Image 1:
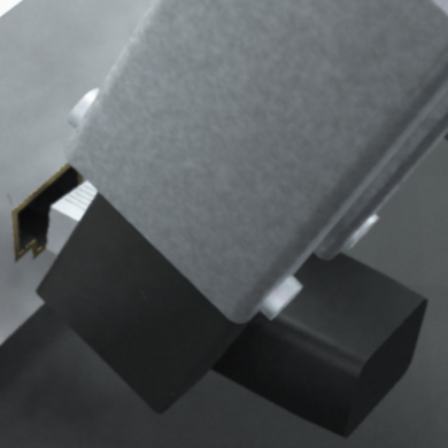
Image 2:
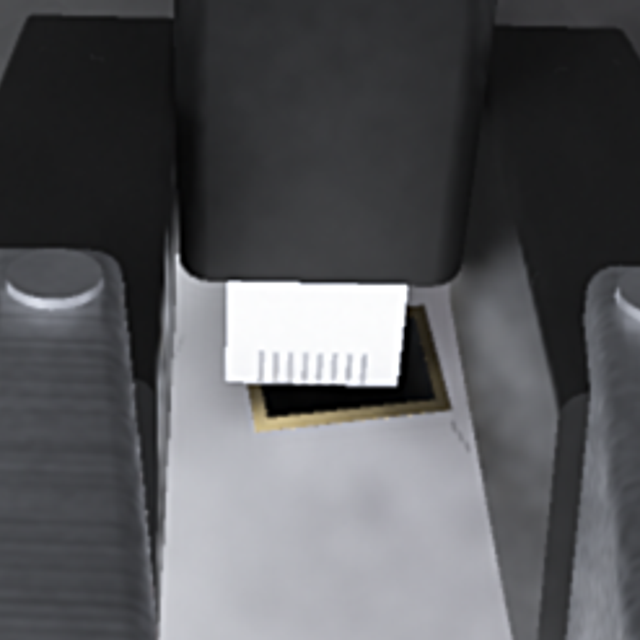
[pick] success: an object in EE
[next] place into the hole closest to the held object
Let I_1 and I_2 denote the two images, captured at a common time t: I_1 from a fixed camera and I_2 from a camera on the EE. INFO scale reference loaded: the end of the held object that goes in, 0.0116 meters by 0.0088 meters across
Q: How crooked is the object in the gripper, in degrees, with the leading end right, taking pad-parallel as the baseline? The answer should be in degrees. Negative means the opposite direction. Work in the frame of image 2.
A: 1

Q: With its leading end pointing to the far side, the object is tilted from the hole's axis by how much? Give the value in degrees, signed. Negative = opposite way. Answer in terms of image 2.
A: -1

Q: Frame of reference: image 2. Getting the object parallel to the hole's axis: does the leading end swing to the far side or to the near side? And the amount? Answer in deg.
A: 1° to the far side

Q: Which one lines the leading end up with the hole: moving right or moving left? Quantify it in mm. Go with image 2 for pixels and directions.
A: 2 mm right

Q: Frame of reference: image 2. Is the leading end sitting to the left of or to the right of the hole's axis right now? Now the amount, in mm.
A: 2 mm left

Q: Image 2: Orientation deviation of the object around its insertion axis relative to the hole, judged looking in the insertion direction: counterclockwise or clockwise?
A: clockwise
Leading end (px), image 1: [75, 206]
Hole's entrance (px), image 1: [48, 206]
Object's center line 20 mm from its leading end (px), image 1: [207, 274]
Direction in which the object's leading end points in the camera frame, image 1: [-0.85, -0.41, 0.34]
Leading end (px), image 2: [310, 345]
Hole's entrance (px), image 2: [342, 367]
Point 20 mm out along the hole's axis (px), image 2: [360, 194]
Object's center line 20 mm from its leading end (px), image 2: [320, 161]
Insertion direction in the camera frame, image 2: [0.02, 0.71, 0.71]
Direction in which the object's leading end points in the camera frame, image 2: [0.04, 0.73, 0.69]
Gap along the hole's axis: 2 mm
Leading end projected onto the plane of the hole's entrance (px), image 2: [308, 364]
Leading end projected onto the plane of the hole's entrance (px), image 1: [60, 198]
